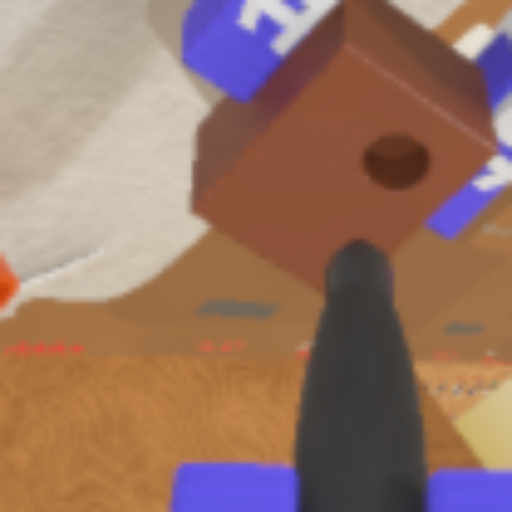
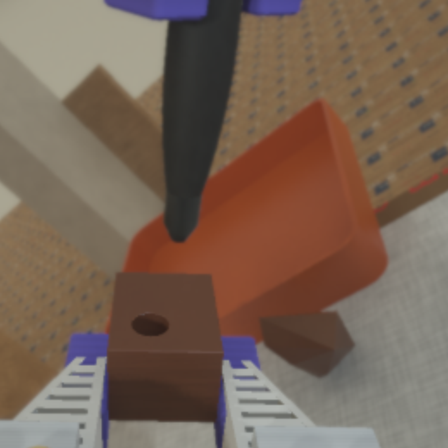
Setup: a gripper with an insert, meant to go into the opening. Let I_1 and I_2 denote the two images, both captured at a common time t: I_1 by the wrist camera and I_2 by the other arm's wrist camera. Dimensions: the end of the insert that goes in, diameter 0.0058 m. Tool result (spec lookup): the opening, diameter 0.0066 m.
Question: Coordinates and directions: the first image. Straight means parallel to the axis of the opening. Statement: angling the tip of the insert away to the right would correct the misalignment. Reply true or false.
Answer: false
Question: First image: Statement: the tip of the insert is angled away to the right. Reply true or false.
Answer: true
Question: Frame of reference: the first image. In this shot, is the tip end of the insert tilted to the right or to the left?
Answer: It's tilted to the right.
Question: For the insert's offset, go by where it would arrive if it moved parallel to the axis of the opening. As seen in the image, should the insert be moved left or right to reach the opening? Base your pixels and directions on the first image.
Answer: Right
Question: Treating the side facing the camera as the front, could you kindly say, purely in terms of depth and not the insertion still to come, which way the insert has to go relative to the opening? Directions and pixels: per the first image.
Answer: Toward the back
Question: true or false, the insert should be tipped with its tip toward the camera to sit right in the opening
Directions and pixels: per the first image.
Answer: true
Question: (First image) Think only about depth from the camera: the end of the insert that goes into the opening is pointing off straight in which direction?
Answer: Away from the camera
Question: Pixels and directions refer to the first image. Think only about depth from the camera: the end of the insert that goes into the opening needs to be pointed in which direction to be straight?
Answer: Toward the camera
